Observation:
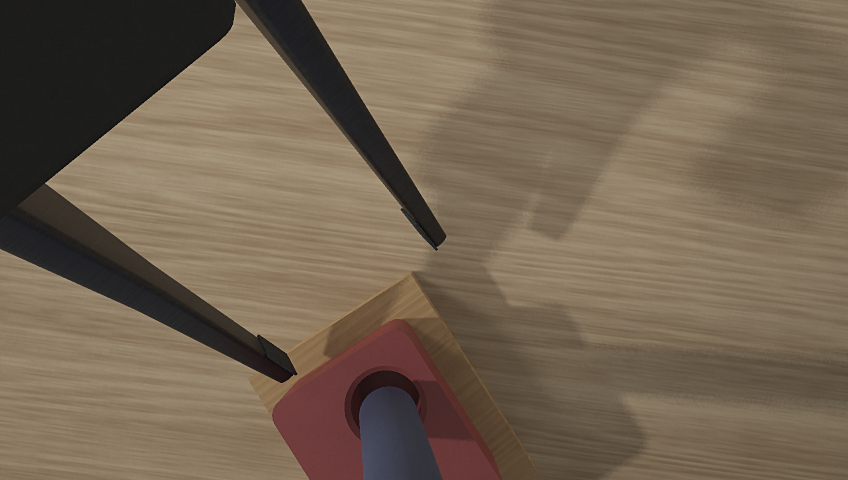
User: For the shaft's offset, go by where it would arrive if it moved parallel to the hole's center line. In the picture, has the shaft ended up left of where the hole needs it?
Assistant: No

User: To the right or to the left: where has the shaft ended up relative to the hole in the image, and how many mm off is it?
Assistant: To the right, 1.2 mm

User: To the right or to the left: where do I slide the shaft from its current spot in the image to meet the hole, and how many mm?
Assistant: To the left, 1.2 mm

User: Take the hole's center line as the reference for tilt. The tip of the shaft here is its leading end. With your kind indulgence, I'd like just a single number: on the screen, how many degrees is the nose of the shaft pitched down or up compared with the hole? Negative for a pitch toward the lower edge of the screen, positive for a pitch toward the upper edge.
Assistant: +4°

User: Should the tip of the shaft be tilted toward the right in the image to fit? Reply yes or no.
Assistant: yes

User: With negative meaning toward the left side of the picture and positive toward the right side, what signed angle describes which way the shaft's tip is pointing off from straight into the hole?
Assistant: -7°
